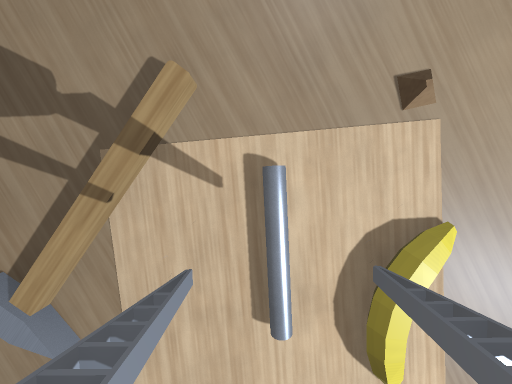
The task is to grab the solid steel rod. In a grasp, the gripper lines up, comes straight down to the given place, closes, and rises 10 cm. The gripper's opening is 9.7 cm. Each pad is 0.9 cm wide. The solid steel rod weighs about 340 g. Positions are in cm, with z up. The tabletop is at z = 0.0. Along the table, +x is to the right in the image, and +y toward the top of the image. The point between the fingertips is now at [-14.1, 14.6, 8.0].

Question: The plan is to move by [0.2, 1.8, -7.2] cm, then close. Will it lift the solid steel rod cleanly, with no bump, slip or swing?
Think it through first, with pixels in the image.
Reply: Open fingertips: [219, 217] and [333, 214]
Their height above the table: 0.8 cm
Way in: clear.
The fingers overlap it by 1.2 cm from their tips.
Width at the pads: 1.9 cm
Once gripped, the pads press on it head-on.
Weight: about 340 g
Center of mass: [277, 251], 3.0 cm horizontally from the middle of where it's gripped
The pads can hold that.
Answer: Yes
